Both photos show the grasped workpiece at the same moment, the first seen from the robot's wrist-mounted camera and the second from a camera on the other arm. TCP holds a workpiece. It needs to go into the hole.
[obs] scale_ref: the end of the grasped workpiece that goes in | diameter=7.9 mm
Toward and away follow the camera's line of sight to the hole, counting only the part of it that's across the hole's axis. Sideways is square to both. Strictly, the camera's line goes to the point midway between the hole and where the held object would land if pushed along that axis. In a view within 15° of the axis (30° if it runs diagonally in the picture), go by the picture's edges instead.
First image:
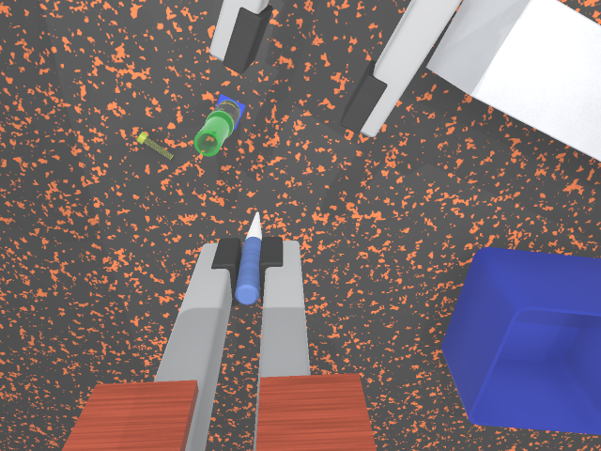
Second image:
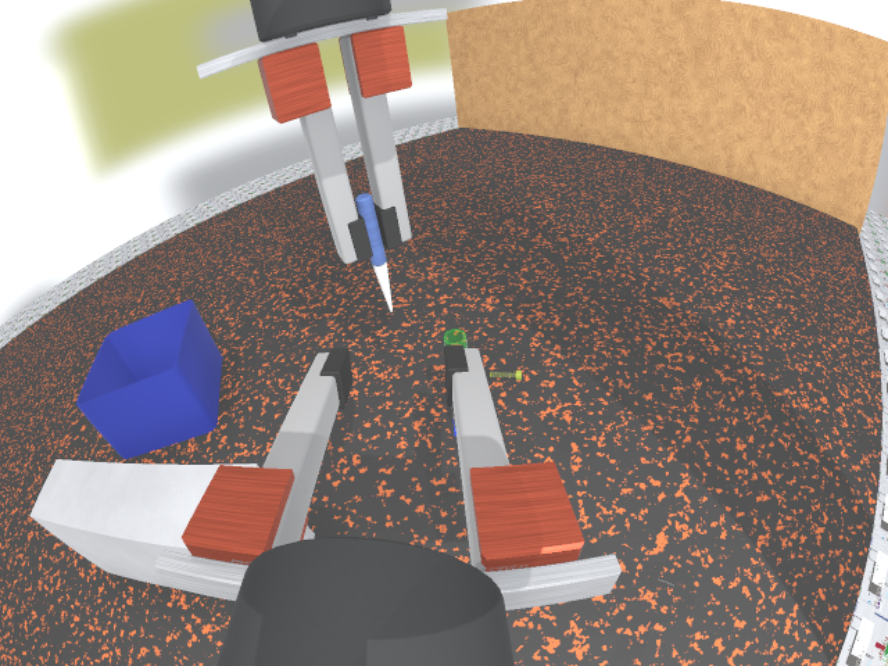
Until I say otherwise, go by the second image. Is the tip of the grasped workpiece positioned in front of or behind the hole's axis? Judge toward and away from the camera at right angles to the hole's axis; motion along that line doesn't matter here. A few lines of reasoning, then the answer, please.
The second image: tip at (391, 311), hole at (454, 336)
The first image: tip at (257, 213), hole at (207, 143)
Let g be the gap along the axis, d the offset away from the second image's camera, and s the offset to the right in the second image
s ≈ -32.8 mm
In the second image it looks 19.6 mm out along the axis: 0.72 g + 0.69 d + 0.07 s = 19.6
In the first image it looks 14.5 mm out along the axis: 0.28 g + 0.91 d + 0.29 s = 14.5
Solving: g = 7.3 mm, d = 24.2 mm
Answer: behind

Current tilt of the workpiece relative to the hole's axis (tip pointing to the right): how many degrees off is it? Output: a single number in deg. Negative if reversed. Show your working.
Tip at (391, 311)
50 mm back along its center line: (373, 238)
If it were straight, that would be at (373, 238)
The difference has a component of 0.3 px to the left
At about 1.93 px/mm, that's 0.3 / 1.93 = 0.2 mm
Its back end leans asin(0.2 / 50) = 0° that way
Answer: 0

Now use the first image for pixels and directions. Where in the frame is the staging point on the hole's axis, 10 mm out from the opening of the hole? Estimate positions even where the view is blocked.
(203, 148)

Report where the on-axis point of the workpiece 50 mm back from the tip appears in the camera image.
(251, 261)

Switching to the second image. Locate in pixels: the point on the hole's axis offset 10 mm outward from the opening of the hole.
(453, 323)

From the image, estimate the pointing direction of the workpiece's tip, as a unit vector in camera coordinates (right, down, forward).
[0.11, 0.71, 0.69]

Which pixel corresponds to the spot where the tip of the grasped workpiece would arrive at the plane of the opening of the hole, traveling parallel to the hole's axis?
(394, 320)

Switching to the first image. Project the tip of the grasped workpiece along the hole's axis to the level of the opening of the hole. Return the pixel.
(258, 207)
